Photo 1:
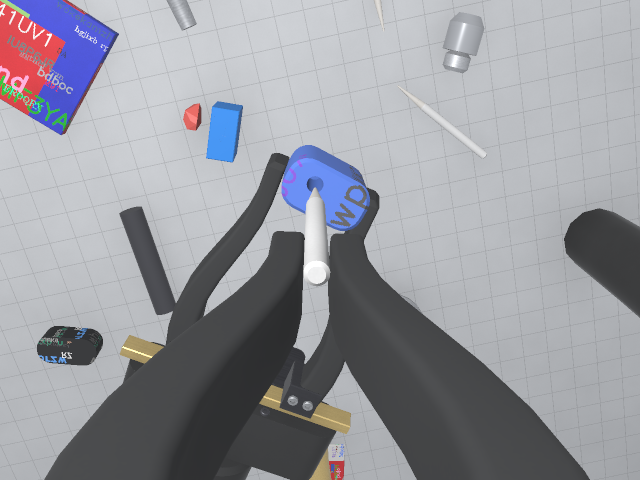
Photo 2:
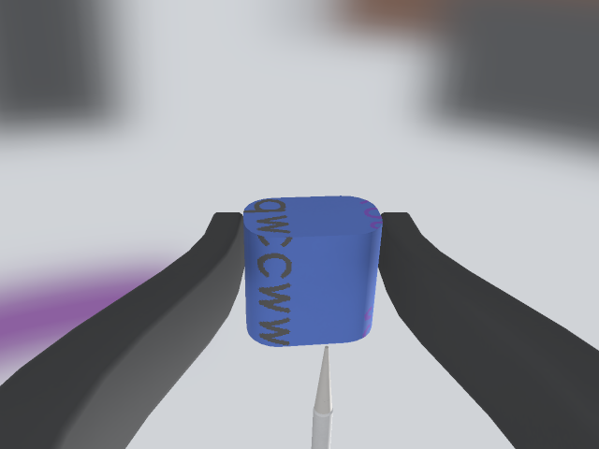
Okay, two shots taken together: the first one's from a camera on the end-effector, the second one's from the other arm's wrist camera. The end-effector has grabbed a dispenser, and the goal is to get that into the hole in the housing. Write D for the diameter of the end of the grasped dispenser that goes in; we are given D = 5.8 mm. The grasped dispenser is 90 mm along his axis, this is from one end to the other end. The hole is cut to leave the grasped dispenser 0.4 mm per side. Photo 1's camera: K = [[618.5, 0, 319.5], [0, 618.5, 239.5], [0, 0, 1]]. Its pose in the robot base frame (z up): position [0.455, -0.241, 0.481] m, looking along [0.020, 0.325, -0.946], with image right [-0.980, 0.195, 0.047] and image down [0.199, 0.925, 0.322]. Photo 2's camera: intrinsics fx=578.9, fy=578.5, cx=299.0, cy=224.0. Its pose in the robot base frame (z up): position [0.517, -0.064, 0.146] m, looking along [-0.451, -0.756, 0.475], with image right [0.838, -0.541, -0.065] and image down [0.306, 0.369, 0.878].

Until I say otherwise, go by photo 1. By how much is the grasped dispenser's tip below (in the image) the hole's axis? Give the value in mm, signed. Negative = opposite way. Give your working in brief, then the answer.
Tip at (315, 189), hole at (315, 184)
Gap along the axis ≈ 11.6 mm
Pushed straight in, it lands at (315, 182)
Its miss has a component of 2.1 px up in the image
Scale that way ≈ 2.54 px/mm
Offset = 2.1 / 2.54 = 0.8 mm
Answer: -0.8
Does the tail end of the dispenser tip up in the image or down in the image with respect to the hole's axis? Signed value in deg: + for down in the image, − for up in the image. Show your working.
Tip at (315, 189)
50 mm back along its center line: (315, 226)
If it were straight, that would be at (315, 226)
The difference has a component of 0.2 px up in the image
At about 3.29 px/mm, that's 0.2 / 3.29 = 0.1 mm
Its tail end leans asin(0.1 / 50) = 0° that way
Answer: 0
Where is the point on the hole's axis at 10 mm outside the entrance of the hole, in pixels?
(315, 190)
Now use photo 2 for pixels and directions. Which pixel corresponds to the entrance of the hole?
(327, 317)
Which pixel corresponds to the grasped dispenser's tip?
(326, 347)
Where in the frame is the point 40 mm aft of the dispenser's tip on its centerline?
(321, 440)
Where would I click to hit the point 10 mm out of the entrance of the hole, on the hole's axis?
(326, 344)
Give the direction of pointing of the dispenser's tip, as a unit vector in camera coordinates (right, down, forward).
[0.02, -0.87, -0.49]
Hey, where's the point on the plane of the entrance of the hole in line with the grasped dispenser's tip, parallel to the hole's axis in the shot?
(328, 315)
